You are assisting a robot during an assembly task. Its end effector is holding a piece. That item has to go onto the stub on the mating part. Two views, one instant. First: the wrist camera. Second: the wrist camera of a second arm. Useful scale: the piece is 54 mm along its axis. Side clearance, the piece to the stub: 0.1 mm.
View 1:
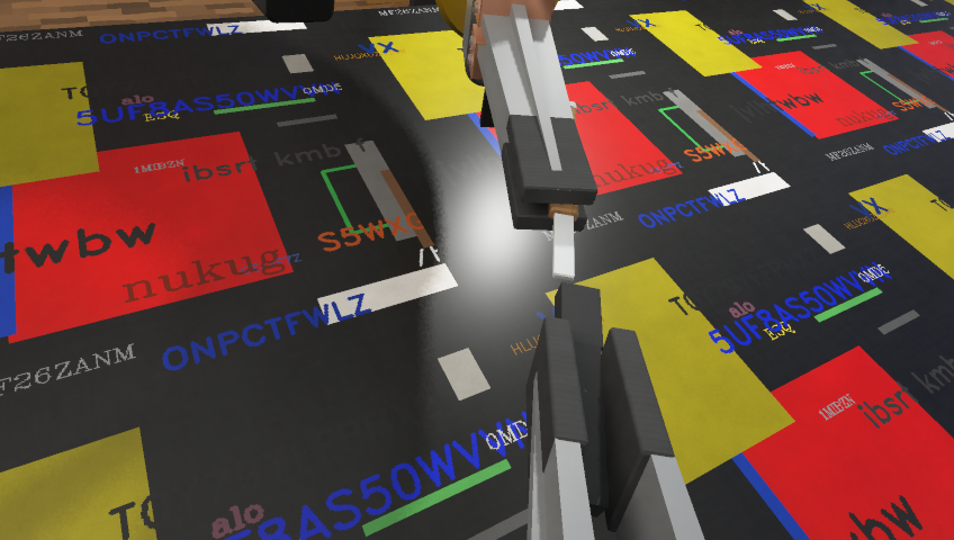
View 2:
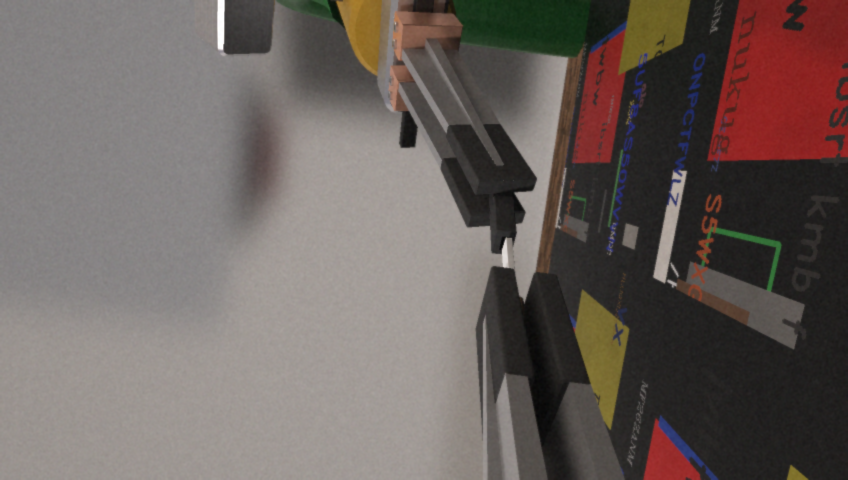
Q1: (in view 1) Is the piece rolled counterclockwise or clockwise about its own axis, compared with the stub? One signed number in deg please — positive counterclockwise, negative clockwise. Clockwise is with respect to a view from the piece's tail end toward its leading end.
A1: -3

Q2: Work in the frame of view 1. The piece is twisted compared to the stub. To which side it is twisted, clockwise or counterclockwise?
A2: Clockwise

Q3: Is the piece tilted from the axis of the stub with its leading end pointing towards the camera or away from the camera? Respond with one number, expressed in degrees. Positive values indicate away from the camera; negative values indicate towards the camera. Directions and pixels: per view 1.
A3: 0

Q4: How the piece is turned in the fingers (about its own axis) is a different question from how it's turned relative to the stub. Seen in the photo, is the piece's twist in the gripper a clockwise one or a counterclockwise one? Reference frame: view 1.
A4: It's a clockwise twist.

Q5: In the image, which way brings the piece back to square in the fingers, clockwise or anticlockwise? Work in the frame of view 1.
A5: anticlockwise

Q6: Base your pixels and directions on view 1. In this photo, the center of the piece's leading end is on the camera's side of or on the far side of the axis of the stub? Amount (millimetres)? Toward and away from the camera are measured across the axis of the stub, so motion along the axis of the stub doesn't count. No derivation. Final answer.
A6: far side, 1.0 mm

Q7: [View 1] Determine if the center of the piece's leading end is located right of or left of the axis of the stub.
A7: right

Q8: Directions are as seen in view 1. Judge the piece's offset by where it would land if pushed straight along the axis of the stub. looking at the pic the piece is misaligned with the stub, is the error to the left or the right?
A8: to the right

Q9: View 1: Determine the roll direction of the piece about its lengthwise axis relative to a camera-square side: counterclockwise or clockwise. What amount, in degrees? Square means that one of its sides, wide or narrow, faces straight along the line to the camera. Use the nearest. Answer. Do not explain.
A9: clockwise, 19°

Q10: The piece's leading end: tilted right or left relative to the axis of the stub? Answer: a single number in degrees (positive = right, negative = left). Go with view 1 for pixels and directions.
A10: 0

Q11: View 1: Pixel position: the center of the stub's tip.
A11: (563, 277)

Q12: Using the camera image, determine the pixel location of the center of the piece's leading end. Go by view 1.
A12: (577, 292)

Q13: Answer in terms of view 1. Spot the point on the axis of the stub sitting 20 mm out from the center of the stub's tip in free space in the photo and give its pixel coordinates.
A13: (563, 341)

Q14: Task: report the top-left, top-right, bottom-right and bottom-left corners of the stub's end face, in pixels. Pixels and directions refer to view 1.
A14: (553, 273), (574, 277), (572, 281), (552, 278)

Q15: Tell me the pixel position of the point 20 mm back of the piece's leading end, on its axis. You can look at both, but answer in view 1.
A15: (578, 358)

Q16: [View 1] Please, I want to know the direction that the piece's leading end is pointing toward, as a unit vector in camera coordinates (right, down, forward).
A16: [0.10, -0.74, 0.67]

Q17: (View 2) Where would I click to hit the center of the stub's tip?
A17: (506, 243)

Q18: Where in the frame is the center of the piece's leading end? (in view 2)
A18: (503, 243)

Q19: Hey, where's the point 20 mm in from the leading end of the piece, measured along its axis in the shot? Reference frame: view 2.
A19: (500, 204)

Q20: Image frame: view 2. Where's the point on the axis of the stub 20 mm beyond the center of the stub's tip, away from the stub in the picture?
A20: (503, 203)

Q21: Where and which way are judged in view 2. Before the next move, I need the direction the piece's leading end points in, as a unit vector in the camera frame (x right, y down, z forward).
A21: [-0.07, 0.67, -0.74]

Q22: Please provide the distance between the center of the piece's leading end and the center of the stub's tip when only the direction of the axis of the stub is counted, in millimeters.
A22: 4.1 mm

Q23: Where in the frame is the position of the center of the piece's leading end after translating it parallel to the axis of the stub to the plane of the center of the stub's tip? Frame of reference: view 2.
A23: (504, 252)

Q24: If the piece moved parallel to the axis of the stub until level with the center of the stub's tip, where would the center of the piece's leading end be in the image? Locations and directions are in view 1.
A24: (576, 280)
